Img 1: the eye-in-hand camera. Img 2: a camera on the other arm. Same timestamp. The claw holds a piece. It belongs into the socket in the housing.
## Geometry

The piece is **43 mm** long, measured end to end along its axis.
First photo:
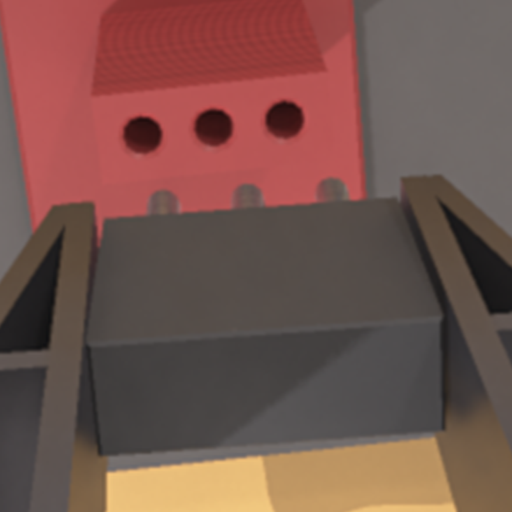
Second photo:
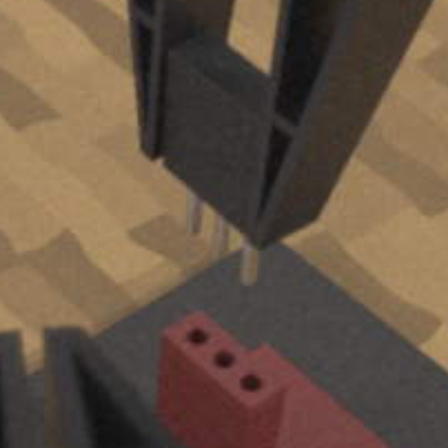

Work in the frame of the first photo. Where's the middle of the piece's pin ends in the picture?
(247, 199)

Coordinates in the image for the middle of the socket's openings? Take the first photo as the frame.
(214, 128)

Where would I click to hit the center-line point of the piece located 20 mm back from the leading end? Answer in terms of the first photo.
(255, 274)

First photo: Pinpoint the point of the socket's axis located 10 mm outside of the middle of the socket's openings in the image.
(217, 157)

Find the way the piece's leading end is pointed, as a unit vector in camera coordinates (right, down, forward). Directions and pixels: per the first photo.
[-0.03, -0.36, 0.93]

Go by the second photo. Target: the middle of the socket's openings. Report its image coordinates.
(223, 358)

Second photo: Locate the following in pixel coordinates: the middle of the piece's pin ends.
(219, 253)

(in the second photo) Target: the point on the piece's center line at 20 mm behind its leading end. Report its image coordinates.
(227, 176)

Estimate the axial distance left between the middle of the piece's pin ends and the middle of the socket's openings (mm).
29.2

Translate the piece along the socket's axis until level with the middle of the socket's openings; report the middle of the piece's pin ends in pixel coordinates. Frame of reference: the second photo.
(207, 356)

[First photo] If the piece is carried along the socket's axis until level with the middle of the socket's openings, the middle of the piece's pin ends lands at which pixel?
(233, 108)

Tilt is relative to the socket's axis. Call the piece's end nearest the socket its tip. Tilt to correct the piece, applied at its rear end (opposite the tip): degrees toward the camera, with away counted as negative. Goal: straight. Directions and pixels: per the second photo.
-2°

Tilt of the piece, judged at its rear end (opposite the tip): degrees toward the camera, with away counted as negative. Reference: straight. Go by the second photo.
2°

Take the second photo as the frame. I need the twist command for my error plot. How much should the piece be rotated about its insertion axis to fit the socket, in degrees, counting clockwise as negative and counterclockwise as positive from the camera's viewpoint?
2°

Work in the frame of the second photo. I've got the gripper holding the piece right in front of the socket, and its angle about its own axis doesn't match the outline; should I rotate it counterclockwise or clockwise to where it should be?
Rotate it 2° counterclockwise.
